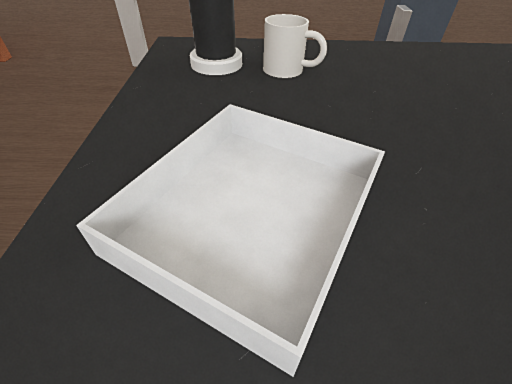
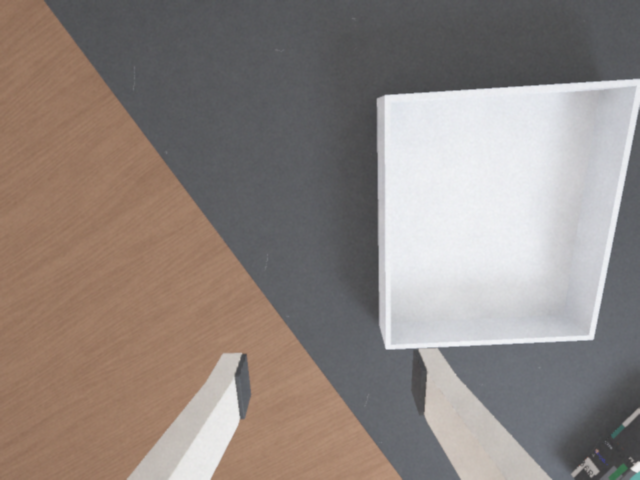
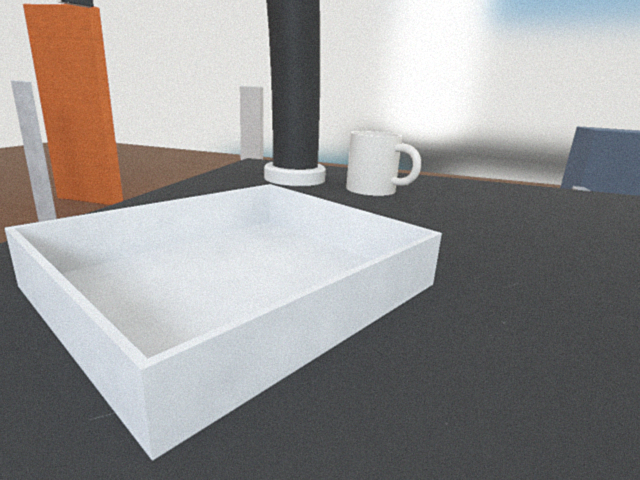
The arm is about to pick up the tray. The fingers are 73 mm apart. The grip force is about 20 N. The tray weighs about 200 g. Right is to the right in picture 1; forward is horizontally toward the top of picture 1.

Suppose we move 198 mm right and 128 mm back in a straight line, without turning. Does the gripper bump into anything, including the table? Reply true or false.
false
